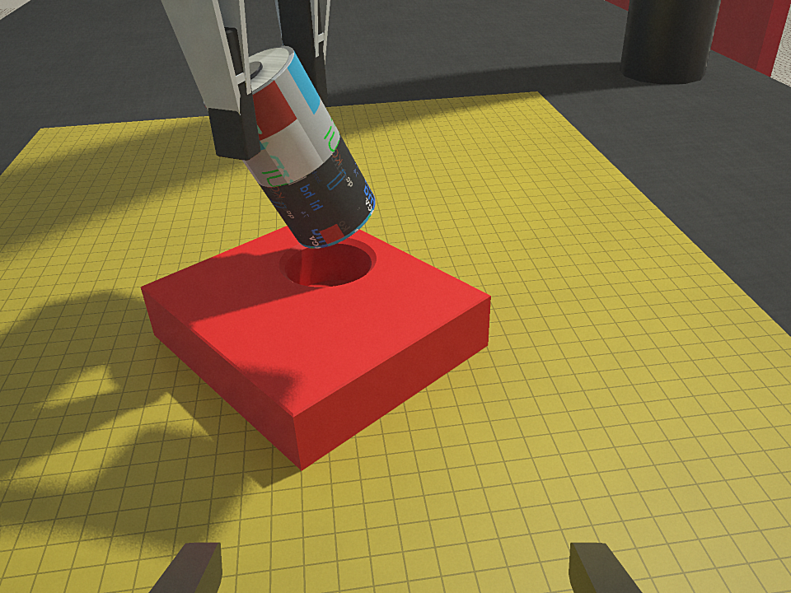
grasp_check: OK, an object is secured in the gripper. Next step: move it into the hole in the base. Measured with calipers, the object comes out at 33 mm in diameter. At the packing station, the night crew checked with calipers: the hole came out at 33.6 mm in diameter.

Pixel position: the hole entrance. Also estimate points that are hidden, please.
[327, 260]
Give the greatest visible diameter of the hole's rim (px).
87 px
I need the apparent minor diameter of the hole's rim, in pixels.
44 px
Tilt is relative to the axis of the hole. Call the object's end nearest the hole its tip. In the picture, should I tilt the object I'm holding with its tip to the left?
Yes
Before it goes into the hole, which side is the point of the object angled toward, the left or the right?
It's angled toward the right.
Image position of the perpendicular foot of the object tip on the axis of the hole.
[323, 219]
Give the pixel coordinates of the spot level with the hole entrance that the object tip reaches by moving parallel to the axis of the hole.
[339, 258]
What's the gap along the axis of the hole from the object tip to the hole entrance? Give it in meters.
0.018 m
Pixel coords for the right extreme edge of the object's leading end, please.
[375, 199]
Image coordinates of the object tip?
[335, 217]
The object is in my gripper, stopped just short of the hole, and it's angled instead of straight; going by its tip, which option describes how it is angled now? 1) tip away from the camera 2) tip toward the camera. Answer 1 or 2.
1
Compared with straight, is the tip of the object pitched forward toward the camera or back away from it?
The tip is pitched back away from the camera.
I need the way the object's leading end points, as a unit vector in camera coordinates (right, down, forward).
[0.40, 0.66, 0.64]
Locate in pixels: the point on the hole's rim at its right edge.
[371, 256]
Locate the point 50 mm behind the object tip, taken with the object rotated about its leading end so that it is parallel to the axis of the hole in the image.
[323, 82]
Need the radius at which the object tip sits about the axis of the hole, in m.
0.004 m
